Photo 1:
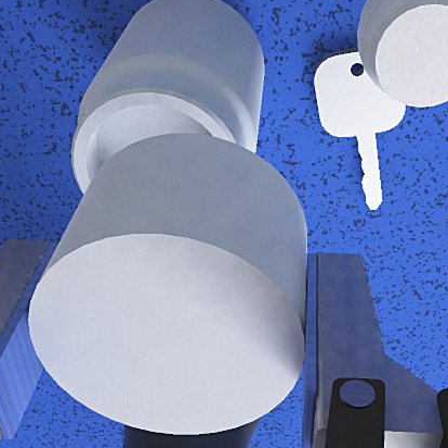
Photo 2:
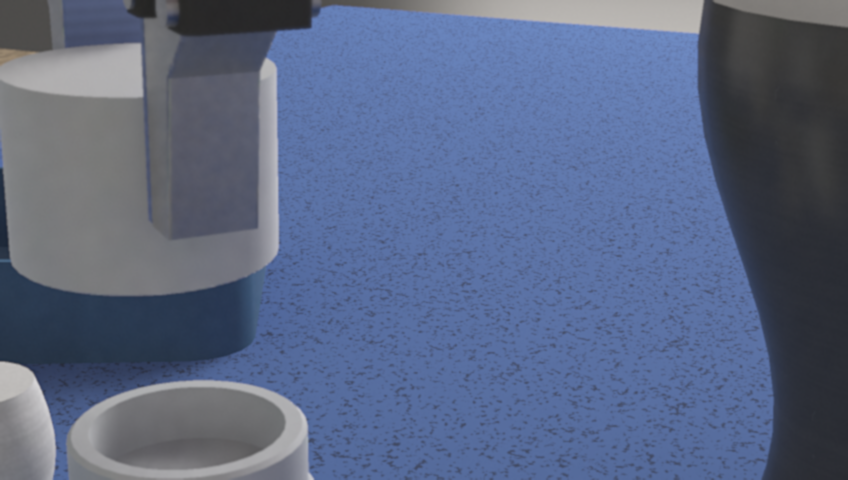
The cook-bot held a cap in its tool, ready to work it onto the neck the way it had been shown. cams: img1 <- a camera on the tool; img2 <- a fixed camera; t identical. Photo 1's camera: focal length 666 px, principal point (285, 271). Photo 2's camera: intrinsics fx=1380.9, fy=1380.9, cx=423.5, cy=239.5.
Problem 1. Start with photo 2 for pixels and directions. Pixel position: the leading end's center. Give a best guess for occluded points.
(146, 250)

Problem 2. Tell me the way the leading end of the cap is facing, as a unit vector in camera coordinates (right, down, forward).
[-0.02, 0.95, 0.31]

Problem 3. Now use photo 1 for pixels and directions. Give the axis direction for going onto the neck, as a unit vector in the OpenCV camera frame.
[0.02, -0.61, 0.79]

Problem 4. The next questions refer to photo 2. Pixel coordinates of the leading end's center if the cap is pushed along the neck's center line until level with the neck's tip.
(155, 400)

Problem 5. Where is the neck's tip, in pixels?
(188, 425)

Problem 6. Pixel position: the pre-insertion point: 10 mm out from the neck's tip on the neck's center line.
(185, 368)

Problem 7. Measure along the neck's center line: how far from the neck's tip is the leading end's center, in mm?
26.6 mm

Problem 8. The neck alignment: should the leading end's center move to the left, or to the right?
Right

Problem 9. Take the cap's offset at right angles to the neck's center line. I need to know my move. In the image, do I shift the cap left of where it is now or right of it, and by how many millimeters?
Right of it, 5.1 mm

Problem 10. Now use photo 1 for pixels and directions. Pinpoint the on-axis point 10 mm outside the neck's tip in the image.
(149, 194)

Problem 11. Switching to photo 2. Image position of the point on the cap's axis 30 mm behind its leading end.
(138, 68)

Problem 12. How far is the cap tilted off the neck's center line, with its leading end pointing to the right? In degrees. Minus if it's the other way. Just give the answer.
-1

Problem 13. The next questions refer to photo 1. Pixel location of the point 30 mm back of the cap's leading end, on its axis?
(167, 346)

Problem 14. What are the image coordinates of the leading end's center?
(195, 234)

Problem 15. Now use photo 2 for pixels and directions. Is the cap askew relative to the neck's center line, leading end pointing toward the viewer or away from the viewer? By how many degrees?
Away, 1 deg

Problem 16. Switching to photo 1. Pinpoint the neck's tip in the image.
(157, 171)

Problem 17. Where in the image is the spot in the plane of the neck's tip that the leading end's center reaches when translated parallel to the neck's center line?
(210, 166)

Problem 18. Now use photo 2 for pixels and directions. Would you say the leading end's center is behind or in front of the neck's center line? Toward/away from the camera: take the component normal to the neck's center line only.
Behind

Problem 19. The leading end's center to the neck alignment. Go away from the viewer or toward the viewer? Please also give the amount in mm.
Toward, 11.0 mm
